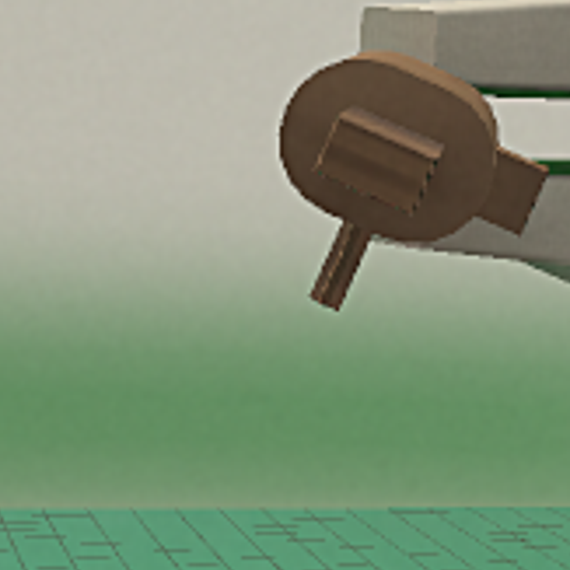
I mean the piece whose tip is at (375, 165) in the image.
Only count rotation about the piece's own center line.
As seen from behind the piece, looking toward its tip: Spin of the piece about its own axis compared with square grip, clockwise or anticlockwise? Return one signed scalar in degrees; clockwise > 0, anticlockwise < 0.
-20

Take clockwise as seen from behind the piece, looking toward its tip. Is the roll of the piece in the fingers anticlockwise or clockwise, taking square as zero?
Anticlockwise

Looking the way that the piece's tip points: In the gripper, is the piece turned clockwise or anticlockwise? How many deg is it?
20° anticlockwise
